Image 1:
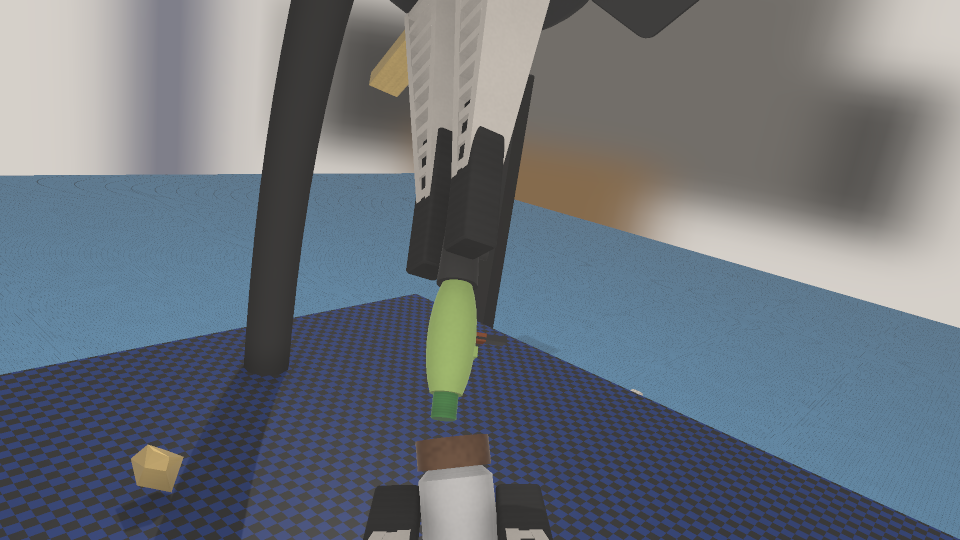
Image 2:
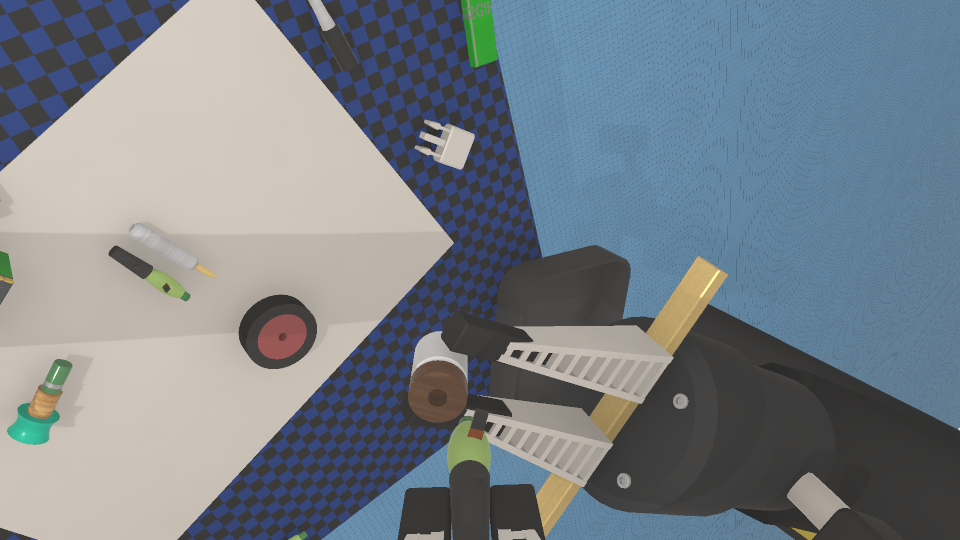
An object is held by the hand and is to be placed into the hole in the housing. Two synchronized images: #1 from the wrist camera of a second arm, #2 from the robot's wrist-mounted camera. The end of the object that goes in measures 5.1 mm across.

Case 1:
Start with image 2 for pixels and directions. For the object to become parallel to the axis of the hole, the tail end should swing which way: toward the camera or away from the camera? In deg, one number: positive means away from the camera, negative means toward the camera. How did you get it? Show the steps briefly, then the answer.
If it were straight, the object would be seen about 36° from end-on
It's seen about 24° from end-on
Its tail end leans 36 - 24 = 12° toward the camera, so its tip points away from the camera
So: 12

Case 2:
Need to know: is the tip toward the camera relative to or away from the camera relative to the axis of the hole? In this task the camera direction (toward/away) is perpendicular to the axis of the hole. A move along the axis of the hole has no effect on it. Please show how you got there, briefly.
Image 2: tip at [468, 424], hole at [437, 397]
Image 1: tip at [443, 419], hole at [451, 438]
Let g be the gap along the axis, d the offset away from image 2's camera, and s the offset to the right in image 2
s ≈ 8.1 mm
In image 2 it looks 6.2 mm out along the axis: 0.56 g + 0.83 d - 0.04 s = 6.2
In image 1 it looks 3.7 mm out along the axis: 1.0 g + 0.02 d + 0.03 s = 3.7
Solving: g = 3.3 mm, d = 5.6 mm
So: Away
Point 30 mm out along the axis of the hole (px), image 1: [439, 299]
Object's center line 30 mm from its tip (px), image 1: [457, 277]
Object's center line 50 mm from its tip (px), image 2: [471, 538]
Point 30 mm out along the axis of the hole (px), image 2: [431, 476]
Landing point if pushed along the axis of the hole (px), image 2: [468, 416]
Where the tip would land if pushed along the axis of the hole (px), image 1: [444, 436]

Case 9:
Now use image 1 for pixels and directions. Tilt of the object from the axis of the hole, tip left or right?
Left

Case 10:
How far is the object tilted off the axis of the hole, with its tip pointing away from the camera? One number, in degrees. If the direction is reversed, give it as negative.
-5

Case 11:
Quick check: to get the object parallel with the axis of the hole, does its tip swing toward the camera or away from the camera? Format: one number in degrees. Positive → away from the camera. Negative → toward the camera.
5
